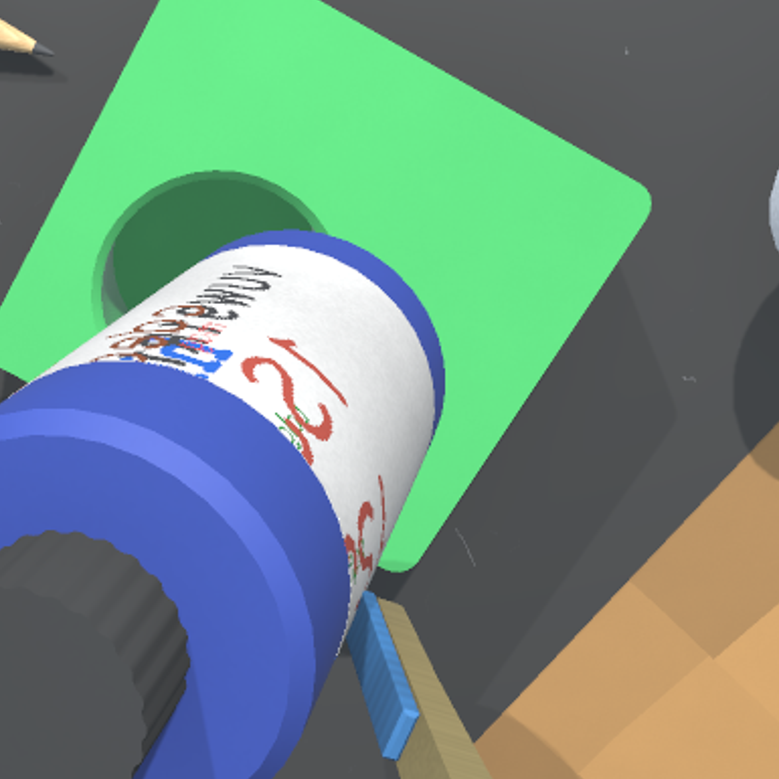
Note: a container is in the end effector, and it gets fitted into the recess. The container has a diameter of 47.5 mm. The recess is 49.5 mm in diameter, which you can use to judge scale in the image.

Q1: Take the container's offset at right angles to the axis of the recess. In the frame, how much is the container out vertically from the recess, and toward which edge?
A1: 2.1 mm, toward the top edge

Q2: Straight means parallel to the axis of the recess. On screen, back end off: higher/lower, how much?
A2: Lower, 3°

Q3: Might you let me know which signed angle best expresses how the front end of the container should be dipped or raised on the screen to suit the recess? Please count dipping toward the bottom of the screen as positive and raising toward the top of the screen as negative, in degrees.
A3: +3°

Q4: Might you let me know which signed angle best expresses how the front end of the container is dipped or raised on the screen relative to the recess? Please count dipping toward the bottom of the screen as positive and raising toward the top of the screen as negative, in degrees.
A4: -3°

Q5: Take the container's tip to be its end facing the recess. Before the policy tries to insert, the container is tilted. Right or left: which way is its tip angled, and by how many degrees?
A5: Right, 19 degrees

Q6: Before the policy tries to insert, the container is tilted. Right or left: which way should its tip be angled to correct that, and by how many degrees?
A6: Left, 19 degrees

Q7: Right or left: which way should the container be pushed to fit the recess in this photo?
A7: It should be pushed to the left.

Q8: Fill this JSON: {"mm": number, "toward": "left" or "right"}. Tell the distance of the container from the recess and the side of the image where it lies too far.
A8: {"mm": 12.0, "toward": "right"}
